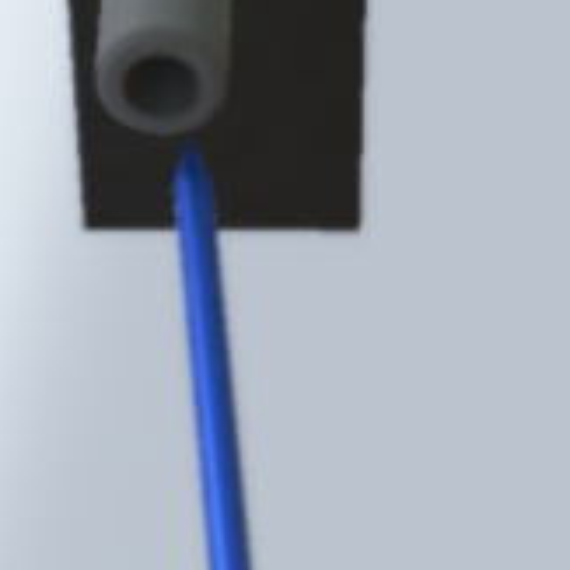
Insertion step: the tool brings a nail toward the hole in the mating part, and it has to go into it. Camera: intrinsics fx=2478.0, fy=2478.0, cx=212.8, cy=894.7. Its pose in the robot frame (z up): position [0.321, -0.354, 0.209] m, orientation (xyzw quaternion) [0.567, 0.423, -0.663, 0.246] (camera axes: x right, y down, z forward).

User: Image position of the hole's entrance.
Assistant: (161,87)
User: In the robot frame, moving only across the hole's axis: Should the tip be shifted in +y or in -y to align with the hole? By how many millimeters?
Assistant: 2.9 mm +y
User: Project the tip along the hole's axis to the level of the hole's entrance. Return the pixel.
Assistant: (189,140)
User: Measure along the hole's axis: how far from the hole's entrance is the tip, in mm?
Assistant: 0.2 mm
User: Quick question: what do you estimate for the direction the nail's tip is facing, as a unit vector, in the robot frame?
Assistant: [-0.95, 0.03, 0.32]
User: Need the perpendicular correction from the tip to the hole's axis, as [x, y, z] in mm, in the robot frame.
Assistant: [0.4, 2.9, 1.7]
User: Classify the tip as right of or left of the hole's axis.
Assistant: Right
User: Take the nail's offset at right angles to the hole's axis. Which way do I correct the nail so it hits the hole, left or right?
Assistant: left
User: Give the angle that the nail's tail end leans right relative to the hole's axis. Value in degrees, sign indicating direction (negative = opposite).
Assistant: 6
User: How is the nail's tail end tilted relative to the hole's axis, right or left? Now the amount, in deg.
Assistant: 6° right
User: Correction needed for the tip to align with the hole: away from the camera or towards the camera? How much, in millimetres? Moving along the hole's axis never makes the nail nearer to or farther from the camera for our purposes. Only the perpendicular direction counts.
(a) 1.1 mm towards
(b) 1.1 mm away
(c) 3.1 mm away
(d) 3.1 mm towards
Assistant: d
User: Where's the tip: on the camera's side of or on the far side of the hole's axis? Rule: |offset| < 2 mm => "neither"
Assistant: Far side
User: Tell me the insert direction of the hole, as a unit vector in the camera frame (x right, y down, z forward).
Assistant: [0.03, -0.85, 0.53]
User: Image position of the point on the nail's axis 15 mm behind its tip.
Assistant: (212,382)
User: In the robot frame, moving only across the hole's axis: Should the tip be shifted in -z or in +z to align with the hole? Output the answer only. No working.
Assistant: +z
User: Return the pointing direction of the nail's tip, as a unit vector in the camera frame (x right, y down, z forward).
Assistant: [-0.08, -0.87, 0.49]
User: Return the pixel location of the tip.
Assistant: (189,143)
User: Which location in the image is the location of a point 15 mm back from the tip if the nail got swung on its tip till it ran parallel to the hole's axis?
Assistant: (176,372)
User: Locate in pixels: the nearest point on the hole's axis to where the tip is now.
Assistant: (161,89)
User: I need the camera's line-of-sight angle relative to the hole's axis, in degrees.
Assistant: 40
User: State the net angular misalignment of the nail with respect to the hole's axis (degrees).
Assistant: 7
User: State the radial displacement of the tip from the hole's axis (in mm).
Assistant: 3.4
